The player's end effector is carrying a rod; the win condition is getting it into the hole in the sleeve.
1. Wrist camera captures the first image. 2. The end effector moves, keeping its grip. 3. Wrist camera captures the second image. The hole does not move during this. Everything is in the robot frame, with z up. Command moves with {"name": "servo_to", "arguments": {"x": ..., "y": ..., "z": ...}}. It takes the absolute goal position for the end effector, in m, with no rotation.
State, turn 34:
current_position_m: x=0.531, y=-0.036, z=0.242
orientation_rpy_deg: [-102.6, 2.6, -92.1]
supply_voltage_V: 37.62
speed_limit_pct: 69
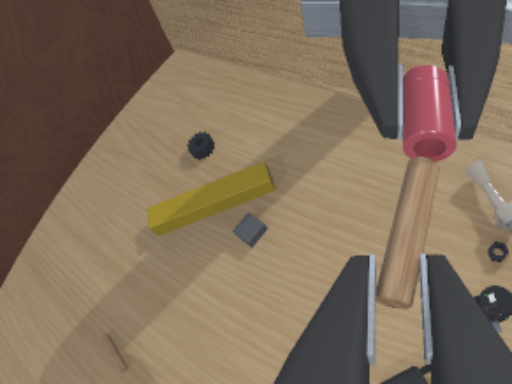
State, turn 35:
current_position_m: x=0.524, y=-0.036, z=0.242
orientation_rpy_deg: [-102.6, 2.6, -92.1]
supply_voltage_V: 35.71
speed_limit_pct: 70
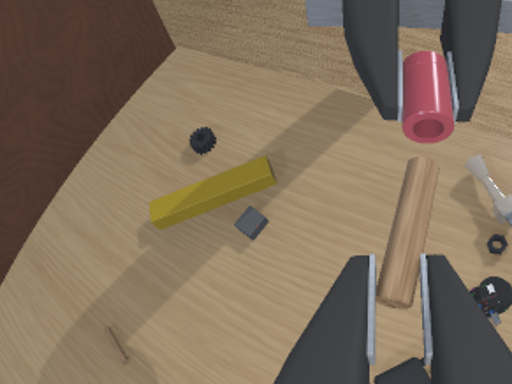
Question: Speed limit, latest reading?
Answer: 70%
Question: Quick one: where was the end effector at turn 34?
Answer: x=0.531, y=-0.036, z=0.242
